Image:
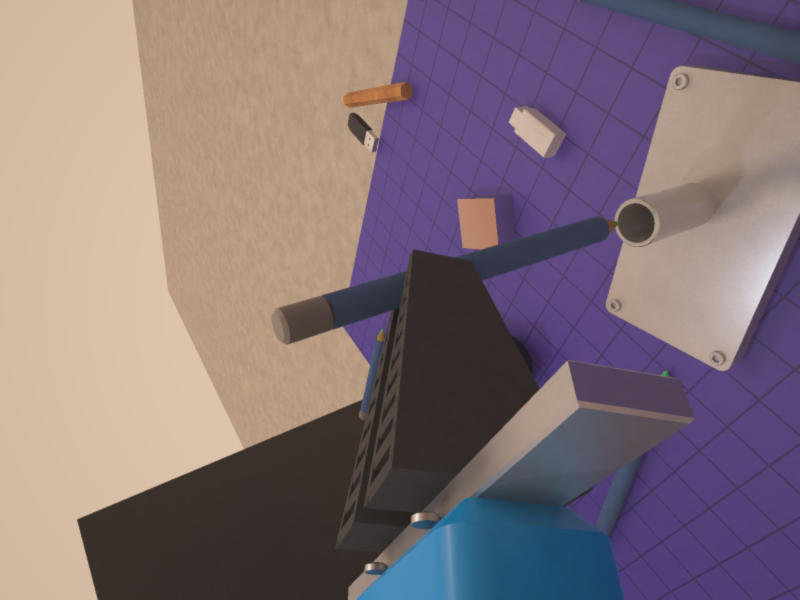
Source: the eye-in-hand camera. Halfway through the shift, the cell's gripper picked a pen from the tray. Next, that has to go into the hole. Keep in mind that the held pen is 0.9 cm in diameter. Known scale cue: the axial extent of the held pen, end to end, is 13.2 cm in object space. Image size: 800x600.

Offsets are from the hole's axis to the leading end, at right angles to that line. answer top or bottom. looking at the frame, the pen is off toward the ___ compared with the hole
top
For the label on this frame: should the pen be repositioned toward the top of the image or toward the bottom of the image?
Bottom
